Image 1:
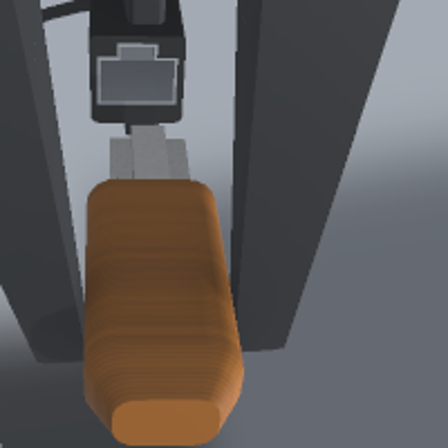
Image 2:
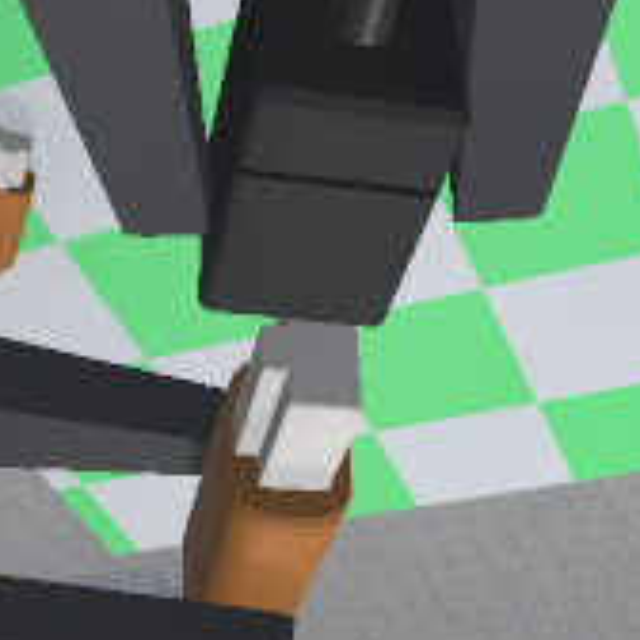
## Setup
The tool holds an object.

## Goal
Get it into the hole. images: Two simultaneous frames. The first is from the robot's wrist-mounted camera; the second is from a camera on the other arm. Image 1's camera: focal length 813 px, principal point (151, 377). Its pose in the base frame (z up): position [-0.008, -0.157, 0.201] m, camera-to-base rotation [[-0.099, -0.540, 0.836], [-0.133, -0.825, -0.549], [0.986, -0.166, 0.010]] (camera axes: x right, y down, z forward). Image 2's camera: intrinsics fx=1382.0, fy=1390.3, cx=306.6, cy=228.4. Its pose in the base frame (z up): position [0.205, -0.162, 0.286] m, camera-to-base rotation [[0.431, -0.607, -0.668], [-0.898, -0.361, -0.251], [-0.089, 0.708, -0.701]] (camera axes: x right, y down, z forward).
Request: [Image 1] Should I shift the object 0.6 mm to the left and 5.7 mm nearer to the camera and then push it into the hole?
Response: Yes. It's already straight, so go ahead.
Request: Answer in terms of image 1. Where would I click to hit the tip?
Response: (146, 156)
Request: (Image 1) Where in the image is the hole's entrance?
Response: (137, 81)
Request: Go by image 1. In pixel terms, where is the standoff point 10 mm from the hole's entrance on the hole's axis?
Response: (139, 112)
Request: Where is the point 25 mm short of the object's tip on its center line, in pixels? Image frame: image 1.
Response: (153, 255)
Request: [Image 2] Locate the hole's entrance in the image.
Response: (291, 240)
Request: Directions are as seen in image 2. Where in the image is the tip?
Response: (323, 350)
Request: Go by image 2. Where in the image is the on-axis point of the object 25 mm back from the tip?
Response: (271, 485)
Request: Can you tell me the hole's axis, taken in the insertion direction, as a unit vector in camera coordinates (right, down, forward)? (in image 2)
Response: [0.20, -0.61, -0.76]
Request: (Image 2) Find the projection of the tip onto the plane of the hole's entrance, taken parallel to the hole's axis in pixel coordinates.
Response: (359, 258)
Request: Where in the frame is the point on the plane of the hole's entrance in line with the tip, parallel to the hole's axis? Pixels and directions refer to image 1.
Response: (143, 112)
